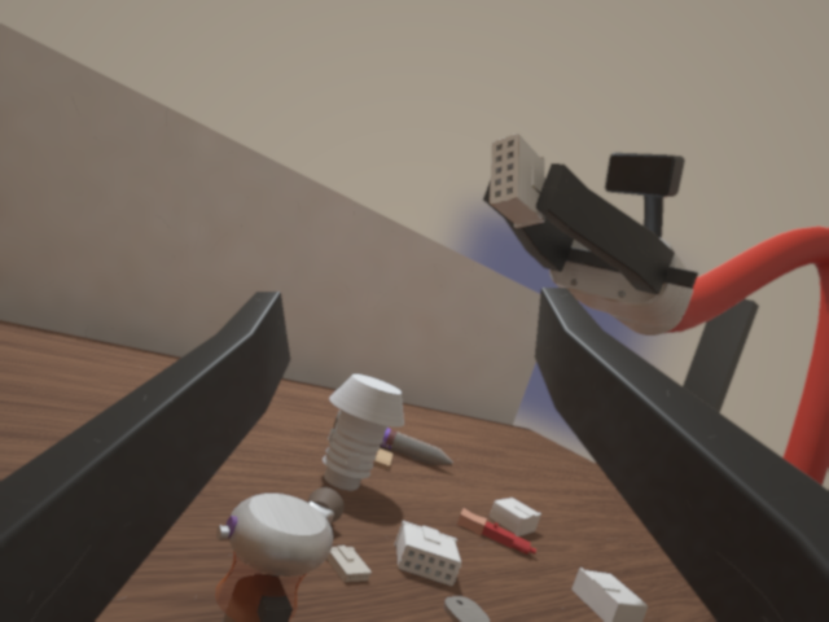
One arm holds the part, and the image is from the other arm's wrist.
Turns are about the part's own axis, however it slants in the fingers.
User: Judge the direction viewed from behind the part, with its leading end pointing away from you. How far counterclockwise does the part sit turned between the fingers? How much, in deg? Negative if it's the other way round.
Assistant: -22
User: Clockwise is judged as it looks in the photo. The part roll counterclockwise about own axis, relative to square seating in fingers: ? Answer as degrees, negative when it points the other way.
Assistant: 22
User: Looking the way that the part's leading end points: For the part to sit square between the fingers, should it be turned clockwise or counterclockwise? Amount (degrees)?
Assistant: counterclockwise, 22 deg
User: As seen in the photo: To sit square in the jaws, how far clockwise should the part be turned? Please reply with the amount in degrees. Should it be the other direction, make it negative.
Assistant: 22
